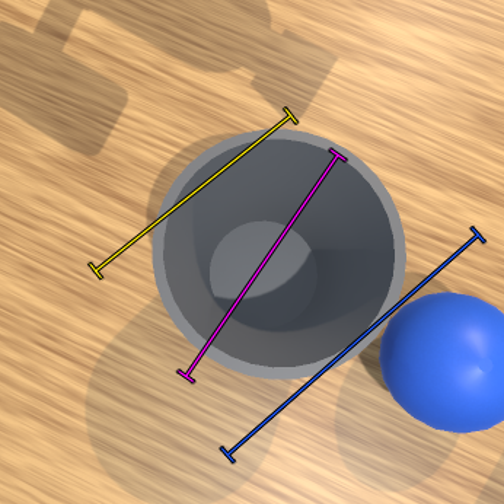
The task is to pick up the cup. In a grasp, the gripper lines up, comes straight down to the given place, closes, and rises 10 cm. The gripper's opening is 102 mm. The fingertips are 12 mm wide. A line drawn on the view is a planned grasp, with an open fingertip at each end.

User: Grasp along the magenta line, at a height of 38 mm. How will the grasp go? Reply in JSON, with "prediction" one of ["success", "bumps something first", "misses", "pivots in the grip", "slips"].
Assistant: {"prediction": "success"}
